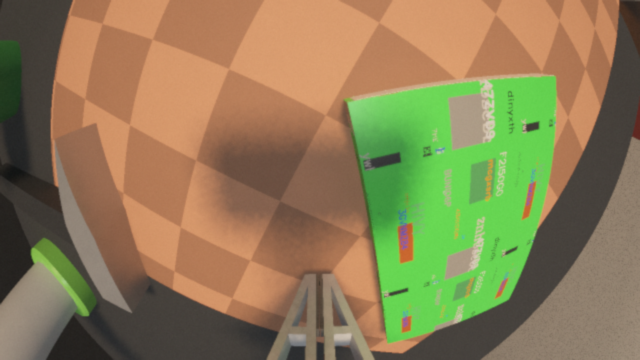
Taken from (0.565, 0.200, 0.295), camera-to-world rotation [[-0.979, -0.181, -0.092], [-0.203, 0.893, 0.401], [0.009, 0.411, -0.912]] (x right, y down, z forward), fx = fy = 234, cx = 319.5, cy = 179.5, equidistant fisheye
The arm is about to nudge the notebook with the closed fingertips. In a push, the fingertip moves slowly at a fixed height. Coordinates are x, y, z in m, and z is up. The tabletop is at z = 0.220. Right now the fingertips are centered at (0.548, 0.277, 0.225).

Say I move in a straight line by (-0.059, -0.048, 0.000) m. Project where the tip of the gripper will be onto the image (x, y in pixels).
(479, 205)

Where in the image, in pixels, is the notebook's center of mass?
(468, 240)

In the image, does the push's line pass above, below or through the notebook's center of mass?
Above it

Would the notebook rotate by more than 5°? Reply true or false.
true

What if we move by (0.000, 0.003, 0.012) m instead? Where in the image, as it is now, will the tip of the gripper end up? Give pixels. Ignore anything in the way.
(317, 304)

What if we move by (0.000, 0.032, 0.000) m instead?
(307, 316)

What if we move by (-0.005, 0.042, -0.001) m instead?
(312, 324)

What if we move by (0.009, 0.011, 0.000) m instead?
(295, 290)

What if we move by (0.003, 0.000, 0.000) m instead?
(313, 277)

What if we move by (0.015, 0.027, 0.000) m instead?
(280, 307)
